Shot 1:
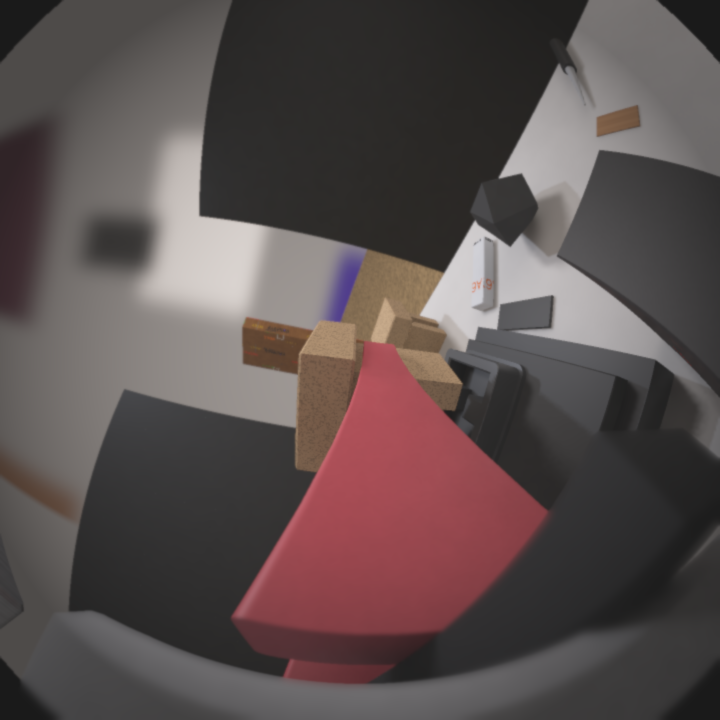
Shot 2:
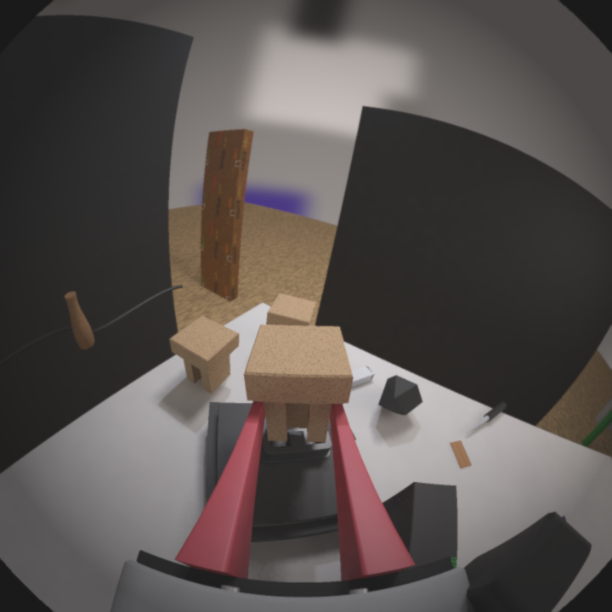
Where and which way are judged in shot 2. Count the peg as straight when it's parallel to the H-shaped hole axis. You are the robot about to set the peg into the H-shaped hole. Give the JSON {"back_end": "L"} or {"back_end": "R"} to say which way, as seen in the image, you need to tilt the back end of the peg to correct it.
{"back_end": "R"}

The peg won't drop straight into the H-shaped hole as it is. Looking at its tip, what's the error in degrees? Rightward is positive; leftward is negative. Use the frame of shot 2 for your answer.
+9°

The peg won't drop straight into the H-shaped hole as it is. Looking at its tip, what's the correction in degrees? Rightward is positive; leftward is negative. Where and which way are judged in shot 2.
-9°

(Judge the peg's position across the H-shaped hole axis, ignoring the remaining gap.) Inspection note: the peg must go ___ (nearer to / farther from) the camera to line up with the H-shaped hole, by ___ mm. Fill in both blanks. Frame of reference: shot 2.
Farther from, 6.6 mm

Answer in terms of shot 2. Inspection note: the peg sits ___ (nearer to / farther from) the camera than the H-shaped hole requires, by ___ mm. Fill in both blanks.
Nearer to, 6.6 mm

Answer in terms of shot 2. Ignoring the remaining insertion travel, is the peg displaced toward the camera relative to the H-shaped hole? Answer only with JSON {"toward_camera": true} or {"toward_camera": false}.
{"toward_camera": true}

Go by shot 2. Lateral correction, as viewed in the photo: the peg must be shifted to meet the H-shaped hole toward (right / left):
Left

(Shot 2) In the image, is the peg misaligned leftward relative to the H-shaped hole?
No

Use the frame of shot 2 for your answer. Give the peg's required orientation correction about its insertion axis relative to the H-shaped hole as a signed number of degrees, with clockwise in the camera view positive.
-12°

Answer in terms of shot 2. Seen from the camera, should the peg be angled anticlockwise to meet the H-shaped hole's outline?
Yes

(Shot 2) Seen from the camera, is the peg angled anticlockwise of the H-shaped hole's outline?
No

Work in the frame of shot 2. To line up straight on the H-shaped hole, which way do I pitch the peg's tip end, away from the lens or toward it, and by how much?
Away from the lens, 7°
